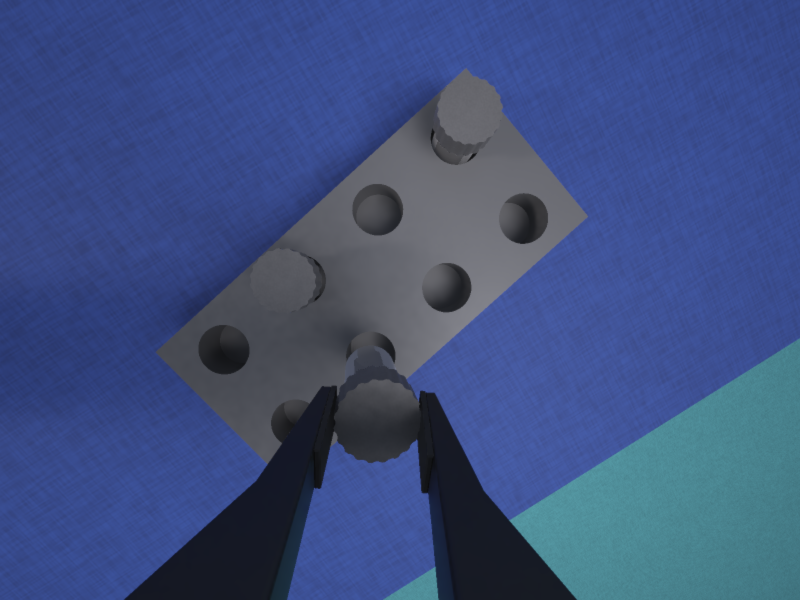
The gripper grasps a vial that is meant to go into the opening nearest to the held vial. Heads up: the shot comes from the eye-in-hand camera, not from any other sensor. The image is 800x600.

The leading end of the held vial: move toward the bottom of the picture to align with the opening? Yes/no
No
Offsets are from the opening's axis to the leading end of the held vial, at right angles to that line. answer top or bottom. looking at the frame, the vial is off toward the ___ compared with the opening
bottom
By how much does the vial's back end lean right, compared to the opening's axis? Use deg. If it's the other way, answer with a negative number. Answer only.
6
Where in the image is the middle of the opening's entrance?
[370, 356]
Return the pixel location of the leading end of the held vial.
[369, 368]
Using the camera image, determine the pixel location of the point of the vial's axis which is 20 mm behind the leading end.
[372, 385]
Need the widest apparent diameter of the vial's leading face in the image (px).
44 px
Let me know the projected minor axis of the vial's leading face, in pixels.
41 px
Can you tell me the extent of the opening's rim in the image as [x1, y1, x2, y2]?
[346, 331, 395, 380]
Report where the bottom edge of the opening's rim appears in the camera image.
[371, 380]
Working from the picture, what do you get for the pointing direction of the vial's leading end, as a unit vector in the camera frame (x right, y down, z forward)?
[-0.15, -0.13, 0.98]
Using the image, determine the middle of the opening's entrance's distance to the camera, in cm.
17.2 cm
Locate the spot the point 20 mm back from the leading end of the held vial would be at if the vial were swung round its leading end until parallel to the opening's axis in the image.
[367, 382]
